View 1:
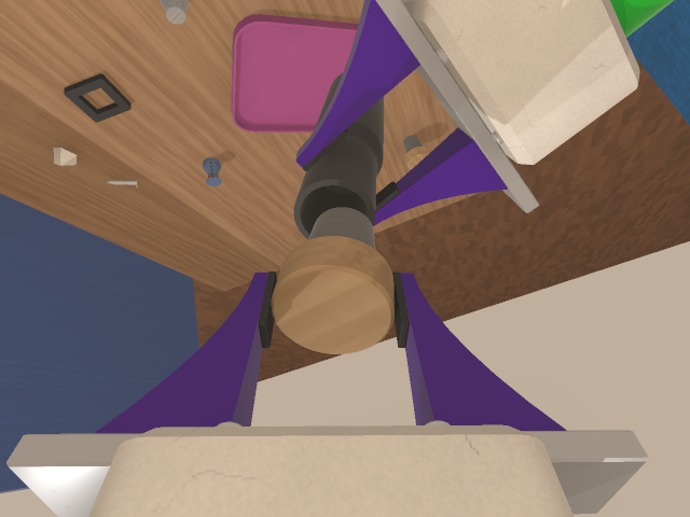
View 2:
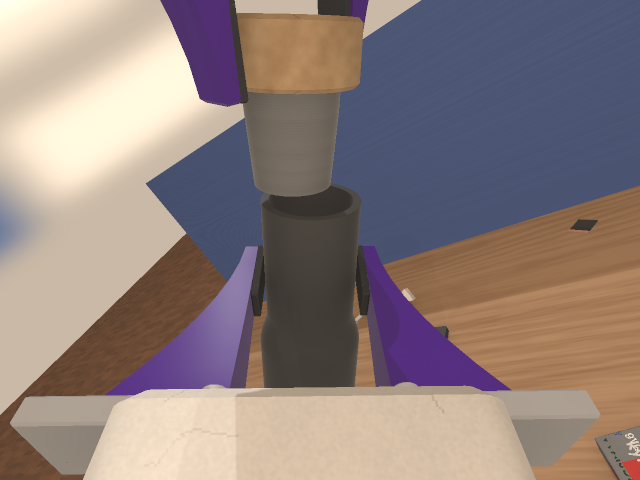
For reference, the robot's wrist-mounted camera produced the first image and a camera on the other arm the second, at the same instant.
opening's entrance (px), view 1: (334, 216)
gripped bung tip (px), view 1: (343, 233)
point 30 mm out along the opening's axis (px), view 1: (324, 267)
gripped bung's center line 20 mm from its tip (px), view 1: (338, 268)
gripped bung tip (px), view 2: (292, 182)
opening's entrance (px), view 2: (311, 198)
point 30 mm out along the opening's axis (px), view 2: (312, 91)
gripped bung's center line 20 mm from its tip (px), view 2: (291, 110)
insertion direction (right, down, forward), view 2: [-0.02, 0.88, 0.48]
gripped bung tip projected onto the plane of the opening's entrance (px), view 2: (293, 198)
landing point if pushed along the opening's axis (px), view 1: (344, 225)

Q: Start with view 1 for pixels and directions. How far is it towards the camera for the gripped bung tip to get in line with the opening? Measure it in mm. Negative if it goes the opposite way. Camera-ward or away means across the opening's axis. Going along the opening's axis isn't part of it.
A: 3.2

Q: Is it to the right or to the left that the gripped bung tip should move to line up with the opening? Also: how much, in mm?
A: 4.3 mm left

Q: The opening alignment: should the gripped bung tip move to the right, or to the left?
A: left

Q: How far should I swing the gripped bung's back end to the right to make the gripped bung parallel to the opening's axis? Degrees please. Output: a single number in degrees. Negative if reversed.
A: 0
